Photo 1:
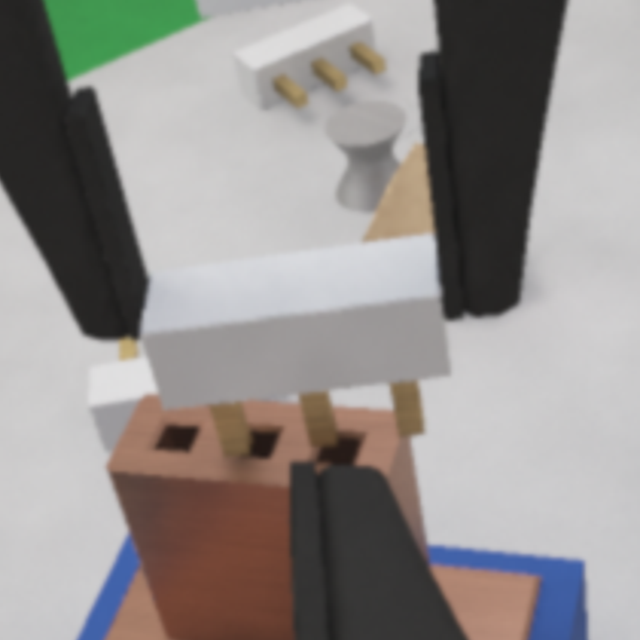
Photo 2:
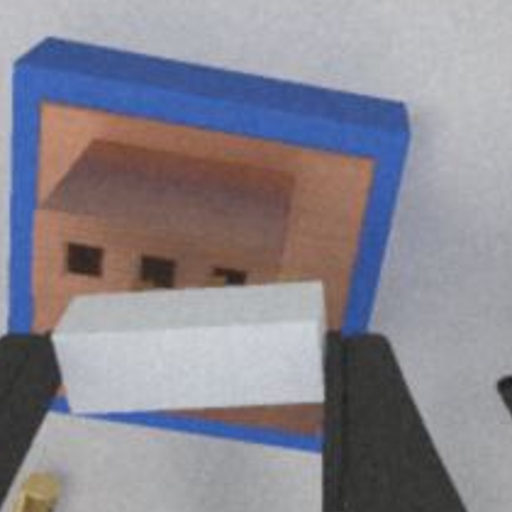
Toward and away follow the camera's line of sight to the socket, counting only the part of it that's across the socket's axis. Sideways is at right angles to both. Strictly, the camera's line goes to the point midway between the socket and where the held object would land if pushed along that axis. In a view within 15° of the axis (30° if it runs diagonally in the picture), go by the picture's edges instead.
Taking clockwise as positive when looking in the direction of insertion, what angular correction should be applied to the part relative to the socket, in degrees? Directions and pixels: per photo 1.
15°
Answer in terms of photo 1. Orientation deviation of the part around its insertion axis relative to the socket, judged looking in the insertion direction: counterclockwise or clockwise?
counterclockwise
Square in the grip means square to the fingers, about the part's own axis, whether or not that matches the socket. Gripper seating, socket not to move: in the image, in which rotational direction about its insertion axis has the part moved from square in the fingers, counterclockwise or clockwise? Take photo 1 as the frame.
Counterclockwise
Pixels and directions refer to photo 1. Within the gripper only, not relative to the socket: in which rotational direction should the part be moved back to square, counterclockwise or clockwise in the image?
Clockwise
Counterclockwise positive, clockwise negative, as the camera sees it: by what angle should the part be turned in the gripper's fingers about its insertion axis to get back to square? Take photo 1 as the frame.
-4°
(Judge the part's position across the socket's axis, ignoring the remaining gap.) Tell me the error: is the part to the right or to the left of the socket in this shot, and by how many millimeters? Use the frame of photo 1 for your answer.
To the right, 9 millimeters
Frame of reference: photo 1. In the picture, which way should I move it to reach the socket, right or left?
left
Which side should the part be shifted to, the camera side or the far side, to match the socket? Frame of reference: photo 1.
The far side, 4 mm.
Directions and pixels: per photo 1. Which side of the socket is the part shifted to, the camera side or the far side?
The camera side, 4 mm.
